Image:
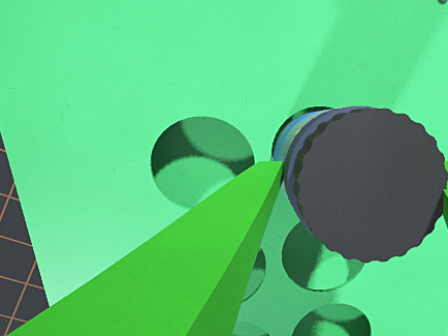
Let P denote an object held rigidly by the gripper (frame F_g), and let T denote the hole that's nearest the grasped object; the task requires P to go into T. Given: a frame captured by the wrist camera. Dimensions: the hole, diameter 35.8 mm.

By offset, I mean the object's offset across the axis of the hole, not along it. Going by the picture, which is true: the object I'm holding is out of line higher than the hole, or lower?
lower
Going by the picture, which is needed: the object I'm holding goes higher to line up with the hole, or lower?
higher
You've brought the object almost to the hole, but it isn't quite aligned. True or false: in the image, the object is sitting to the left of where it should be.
True
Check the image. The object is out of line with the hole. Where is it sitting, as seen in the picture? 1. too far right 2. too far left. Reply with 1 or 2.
2
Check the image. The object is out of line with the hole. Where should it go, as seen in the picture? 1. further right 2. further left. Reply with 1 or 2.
1
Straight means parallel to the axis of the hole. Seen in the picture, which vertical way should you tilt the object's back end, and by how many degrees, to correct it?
Down, 11.2°
